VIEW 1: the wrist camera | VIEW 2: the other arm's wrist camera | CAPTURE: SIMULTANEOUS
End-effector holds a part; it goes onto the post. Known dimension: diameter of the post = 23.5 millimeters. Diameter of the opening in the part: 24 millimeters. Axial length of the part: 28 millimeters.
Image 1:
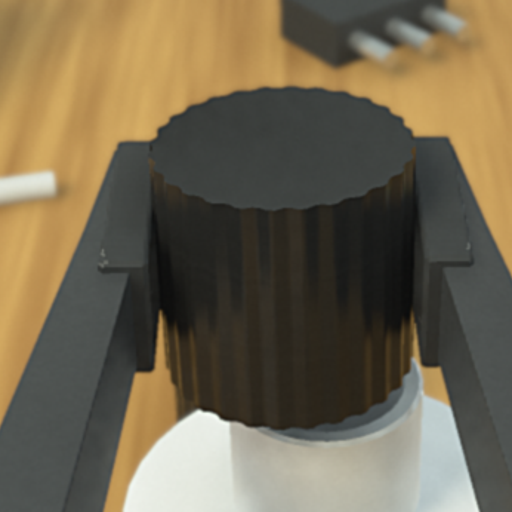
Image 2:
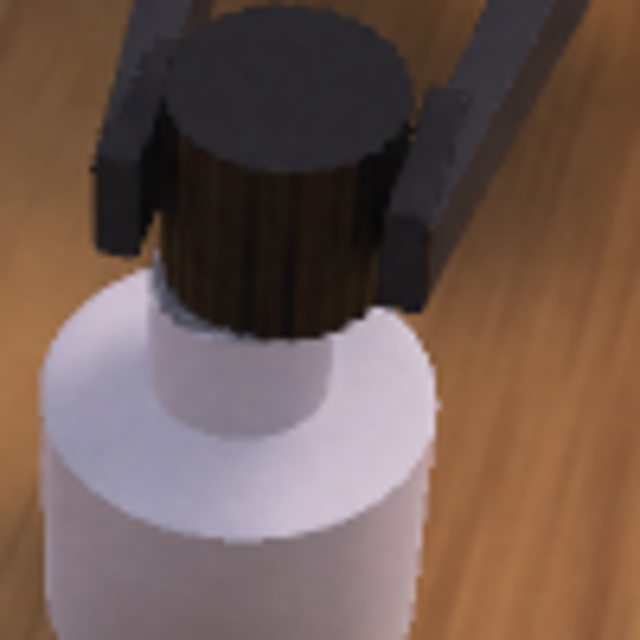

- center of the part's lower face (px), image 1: [289, 351]
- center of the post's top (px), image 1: [325, 378]
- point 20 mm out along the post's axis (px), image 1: [323, 238]
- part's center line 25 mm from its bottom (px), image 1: [282, 165]
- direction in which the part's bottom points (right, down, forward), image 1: [0.02, 0.89, 0.46]
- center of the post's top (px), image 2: [243, 275]
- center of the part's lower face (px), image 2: [278, 254]
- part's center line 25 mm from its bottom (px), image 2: [287, 103]
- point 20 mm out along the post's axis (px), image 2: [248, 153]
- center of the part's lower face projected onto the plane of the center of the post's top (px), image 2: [277, 280]
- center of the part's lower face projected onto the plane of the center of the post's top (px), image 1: [290, 381]

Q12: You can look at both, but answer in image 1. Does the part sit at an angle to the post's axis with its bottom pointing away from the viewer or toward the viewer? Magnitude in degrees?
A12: toward, 2°

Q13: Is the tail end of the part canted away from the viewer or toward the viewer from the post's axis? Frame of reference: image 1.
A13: away

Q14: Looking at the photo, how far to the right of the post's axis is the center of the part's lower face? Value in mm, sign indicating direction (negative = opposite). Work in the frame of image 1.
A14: -4.2

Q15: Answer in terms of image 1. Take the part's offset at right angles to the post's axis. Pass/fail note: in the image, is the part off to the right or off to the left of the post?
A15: Off to the left

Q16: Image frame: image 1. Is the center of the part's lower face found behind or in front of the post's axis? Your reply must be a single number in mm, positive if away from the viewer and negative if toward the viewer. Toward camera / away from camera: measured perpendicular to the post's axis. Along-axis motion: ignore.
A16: -0.4

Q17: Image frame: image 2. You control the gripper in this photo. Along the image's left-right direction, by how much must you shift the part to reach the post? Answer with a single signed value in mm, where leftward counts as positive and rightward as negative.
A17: +4.2 mm

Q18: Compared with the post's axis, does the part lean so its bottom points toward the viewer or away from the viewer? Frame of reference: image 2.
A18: away

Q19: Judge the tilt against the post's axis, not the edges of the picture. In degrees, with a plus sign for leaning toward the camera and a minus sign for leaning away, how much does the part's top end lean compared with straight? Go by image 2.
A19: +2°
